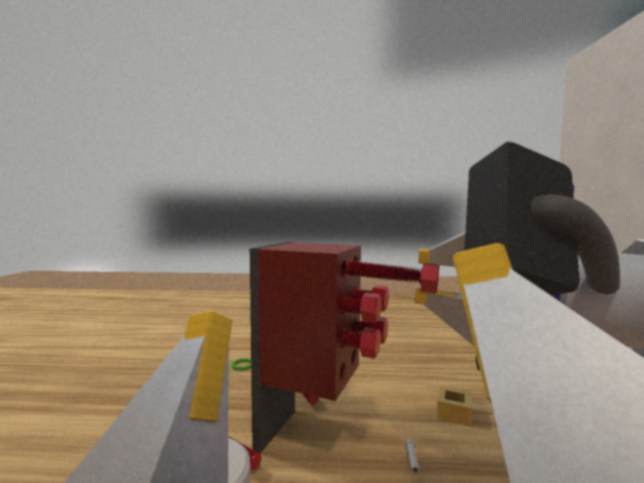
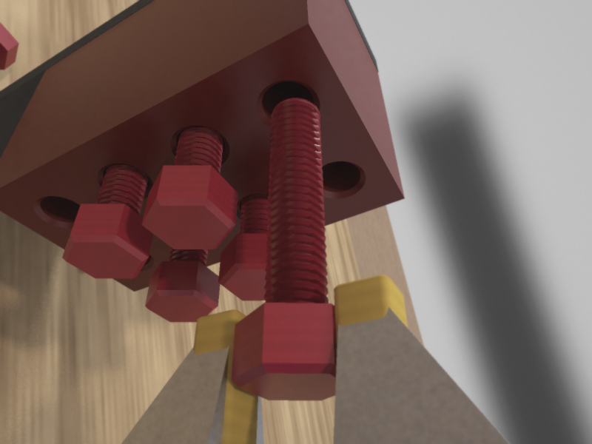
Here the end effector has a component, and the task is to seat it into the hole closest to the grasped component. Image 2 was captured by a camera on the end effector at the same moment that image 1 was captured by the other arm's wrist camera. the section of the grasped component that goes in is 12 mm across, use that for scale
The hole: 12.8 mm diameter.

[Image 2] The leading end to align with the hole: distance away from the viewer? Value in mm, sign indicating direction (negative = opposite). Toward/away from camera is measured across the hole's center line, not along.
-0.1
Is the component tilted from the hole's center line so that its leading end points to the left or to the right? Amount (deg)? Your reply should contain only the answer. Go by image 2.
1° right
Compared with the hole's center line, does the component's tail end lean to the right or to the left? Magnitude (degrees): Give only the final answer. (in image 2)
1° left
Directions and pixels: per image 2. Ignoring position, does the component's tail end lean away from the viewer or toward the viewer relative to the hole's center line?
away
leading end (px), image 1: (348, 267)
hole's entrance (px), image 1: (344, 269)
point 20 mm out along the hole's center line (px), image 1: (370, 271)
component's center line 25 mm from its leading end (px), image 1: (382, 271)
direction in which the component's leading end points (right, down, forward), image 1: [-0.94, -0.09, 0.32]
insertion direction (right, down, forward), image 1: [-0.93, -0.04, 0.38]
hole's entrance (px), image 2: (288, 107)
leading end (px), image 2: (295, 116)
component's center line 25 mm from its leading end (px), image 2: (295, 199)
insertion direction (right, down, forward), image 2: [-0.02, -0.80, 0.60]
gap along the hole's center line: 3.2 mm
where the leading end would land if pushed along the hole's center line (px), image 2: (295, 107)
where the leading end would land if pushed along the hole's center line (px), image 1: (344, 267)
